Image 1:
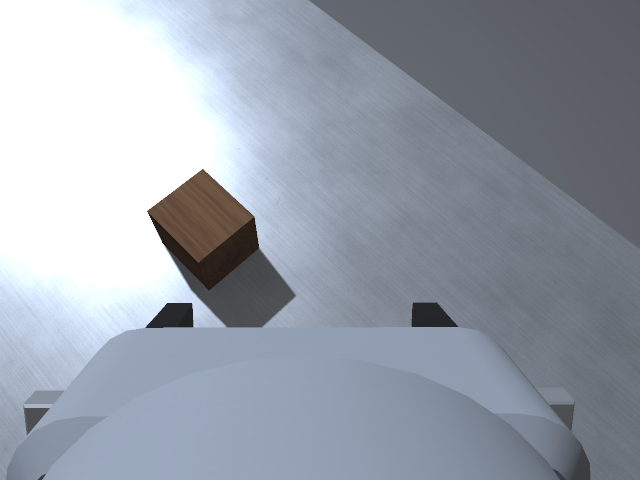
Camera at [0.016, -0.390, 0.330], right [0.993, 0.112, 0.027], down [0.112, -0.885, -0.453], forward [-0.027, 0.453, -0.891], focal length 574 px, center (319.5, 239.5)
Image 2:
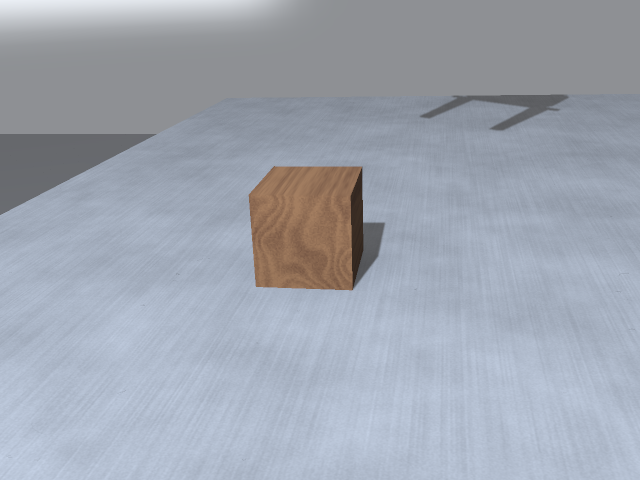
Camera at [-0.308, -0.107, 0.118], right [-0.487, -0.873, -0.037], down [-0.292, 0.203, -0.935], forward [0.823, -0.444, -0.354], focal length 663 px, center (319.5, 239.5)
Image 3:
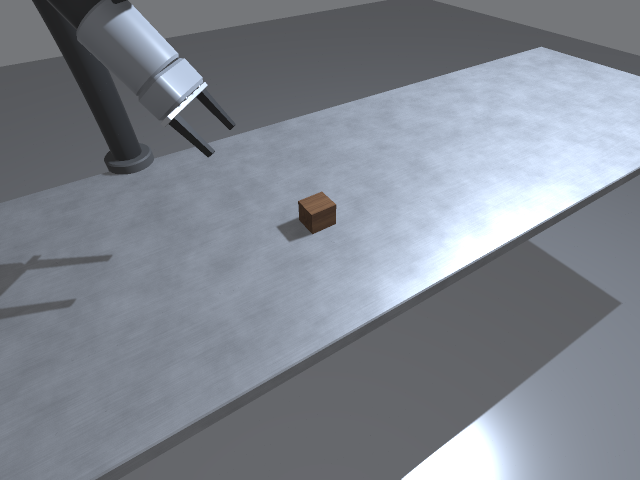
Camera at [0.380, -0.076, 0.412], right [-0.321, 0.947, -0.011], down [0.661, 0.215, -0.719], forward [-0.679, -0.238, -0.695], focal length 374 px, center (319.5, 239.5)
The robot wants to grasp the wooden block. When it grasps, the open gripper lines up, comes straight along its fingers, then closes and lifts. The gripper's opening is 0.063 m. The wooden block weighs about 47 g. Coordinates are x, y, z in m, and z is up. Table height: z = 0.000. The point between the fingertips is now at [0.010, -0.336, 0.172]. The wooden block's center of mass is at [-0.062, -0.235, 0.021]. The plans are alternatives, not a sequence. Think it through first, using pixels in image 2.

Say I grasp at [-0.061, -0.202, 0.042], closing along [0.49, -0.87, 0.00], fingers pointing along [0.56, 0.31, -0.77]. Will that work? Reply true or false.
Open fingertips: [183, 211] and [279, 171]
Their height above the table: 0.042 m
Way in: a finger hits the wooden block at [287, 175].
Answer: false

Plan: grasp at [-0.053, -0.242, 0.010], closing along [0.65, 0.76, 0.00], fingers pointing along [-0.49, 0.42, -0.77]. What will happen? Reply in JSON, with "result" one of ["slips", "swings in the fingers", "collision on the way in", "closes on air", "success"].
Open fingertips: [250, 236] and [382, 241]
Their height above the table: 0.010 m
Way in: clear.
The fingers overlap it by 0.025 m from their tips.
Width at the pads: 0.041 m
Once gripped, the pads press on it head-on.
Weight: about 47 g
Center of mass: [310, 224]
The pads can hold that.
Answer: {"result": "success"}

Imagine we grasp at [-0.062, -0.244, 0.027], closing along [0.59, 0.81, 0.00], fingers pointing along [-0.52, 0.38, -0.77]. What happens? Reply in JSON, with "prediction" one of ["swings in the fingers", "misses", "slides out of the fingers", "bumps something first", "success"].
Open fingertips: [258, 207] and [398, 207]
Their height above the table: 0.027 m
Way in: clear.
The fingers overlap it by 0.023 m from their tips.
Width at the pads: 0.041 m
Once gripped, the pads press on it head-on.
Weight: about 47 g
Center of mass: [310, 224]
The pads can hold that.
Answer: {"prediction": "success"}

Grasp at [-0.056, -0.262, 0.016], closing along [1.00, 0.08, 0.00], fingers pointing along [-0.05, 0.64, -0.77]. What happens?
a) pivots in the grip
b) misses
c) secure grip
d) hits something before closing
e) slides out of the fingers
Open fingertips: [317, 204] and [398, 238]
Their height above the table: 0.016 m
Way in: clear.
The fingers overlap it by 0.012 m from their tips.
They meet a corner or a slope.
That's too steep for friction to hold.
Answer: e

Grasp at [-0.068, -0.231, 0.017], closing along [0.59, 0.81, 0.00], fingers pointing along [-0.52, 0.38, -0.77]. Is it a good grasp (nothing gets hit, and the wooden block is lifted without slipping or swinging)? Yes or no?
Open fingertips: [239, 237] and [382, 238]
Their height above the table: 0.017 m
Way in: clear.
The fingers overlap it by 0.036 m from their tips.
Width at the pads: 0.042 m
Once gripped, the pads press on it head-on.
Weight: about 47 g
Center of mass: [310, 224]
The pads can hold that.
Answer: Yes
